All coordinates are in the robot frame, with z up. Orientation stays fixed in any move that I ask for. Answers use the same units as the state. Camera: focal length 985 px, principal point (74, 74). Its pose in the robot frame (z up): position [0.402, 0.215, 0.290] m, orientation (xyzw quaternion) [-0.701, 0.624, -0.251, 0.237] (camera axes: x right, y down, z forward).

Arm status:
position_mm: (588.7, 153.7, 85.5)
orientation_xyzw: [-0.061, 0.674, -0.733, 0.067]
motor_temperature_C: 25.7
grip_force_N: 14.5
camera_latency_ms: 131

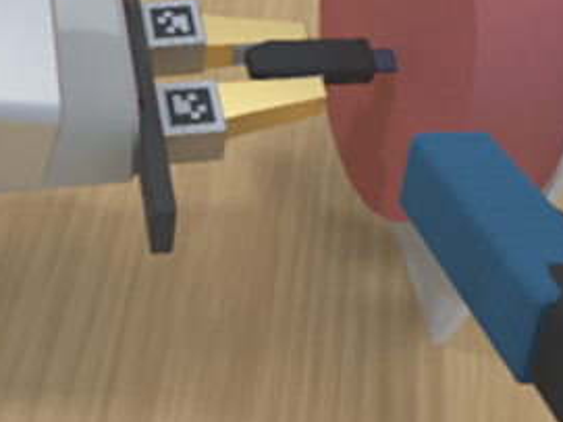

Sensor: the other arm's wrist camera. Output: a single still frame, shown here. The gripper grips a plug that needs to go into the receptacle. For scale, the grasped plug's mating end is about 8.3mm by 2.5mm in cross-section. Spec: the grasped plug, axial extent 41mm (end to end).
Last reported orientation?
[-0.061, 0.674, -0.733, 0.067]
